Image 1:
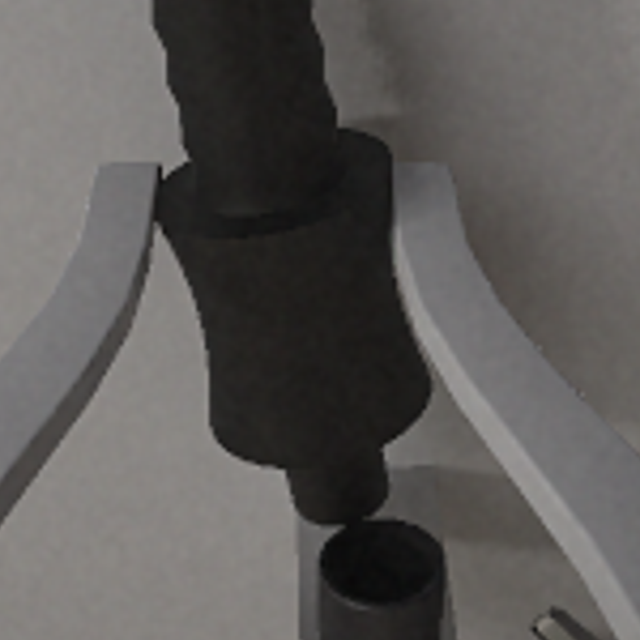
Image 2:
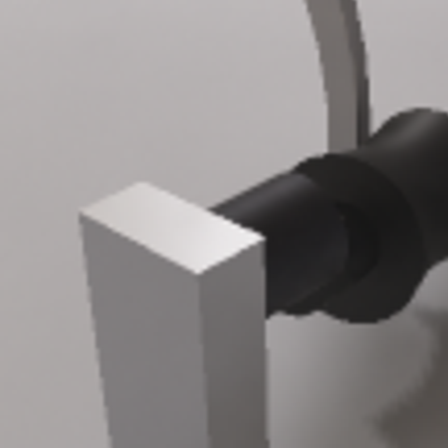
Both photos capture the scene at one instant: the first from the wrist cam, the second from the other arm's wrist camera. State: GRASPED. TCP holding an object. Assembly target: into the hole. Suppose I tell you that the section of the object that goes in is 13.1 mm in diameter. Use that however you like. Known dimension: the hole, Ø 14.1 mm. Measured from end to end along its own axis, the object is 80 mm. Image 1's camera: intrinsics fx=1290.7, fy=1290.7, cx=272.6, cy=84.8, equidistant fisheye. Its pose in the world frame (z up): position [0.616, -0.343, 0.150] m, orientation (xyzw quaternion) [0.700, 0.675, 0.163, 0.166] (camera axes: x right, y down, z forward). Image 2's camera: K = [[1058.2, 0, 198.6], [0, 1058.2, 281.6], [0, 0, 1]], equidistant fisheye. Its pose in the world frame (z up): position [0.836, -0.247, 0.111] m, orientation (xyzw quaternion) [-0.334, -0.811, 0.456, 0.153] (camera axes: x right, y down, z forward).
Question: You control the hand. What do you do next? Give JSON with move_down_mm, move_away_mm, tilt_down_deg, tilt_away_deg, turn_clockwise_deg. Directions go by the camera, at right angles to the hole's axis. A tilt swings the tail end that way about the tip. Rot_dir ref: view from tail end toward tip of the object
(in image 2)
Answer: {"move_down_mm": -5.1, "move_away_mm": -10.7, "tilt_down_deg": 1, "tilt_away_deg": -11, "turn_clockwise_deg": 0}

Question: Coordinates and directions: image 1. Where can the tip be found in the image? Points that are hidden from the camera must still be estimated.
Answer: (342, 496)

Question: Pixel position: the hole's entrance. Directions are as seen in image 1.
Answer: (382, 561)

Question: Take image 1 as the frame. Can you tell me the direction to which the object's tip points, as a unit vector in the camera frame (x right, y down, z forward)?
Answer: [0.20, 0.92, 0.34]

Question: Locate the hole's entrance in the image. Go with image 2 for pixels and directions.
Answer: (304, 227)

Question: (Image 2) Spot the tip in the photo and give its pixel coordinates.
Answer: (287, 277)

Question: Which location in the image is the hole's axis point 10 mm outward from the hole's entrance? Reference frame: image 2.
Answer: (350, 201)

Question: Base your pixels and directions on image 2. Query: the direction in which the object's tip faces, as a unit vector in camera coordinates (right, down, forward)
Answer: [-0.61, 0.36, -0.71]

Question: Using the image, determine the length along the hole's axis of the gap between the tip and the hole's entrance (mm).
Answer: 1 mm

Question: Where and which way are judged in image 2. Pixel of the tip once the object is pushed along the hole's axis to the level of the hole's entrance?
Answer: (281, 281)

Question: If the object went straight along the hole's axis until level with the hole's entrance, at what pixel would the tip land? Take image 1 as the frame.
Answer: (342, 503)

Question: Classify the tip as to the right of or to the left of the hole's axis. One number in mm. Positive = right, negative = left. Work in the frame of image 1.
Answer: -5

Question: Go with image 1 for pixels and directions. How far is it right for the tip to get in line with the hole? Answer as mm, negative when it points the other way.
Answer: 5
